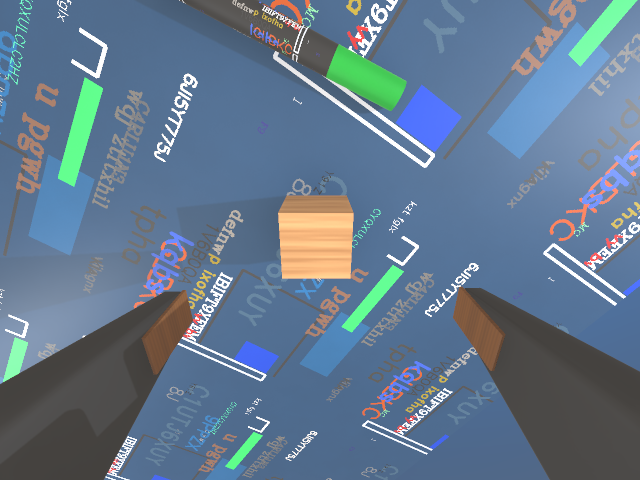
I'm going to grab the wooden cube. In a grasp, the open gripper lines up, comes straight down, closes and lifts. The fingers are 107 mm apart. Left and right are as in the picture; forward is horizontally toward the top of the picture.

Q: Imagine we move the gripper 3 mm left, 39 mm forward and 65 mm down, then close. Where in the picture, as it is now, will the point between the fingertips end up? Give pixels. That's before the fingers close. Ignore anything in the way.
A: (316, 179)

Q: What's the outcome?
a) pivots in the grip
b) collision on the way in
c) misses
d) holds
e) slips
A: c
